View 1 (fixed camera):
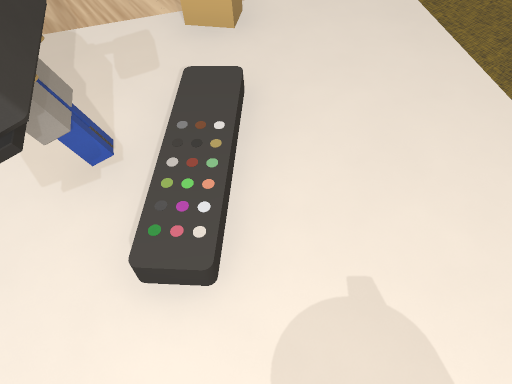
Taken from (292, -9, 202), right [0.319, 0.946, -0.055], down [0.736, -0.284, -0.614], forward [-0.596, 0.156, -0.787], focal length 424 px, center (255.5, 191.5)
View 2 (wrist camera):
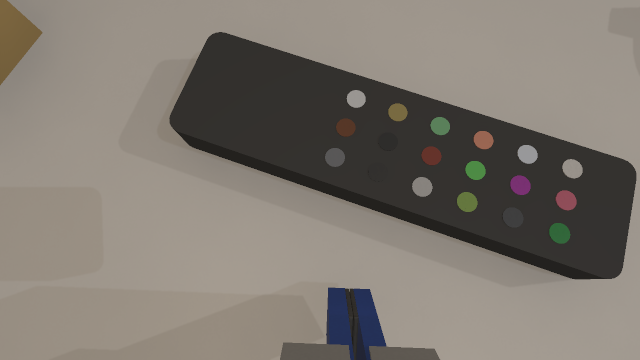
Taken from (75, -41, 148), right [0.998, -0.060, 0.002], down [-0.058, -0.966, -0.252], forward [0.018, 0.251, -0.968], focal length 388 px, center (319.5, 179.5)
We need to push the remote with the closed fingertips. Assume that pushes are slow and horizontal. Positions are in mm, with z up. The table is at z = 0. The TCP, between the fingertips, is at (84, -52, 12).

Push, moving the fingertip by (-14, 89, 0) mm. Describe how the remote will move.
It slides, and turns clockwise by about 30° (seen from above).
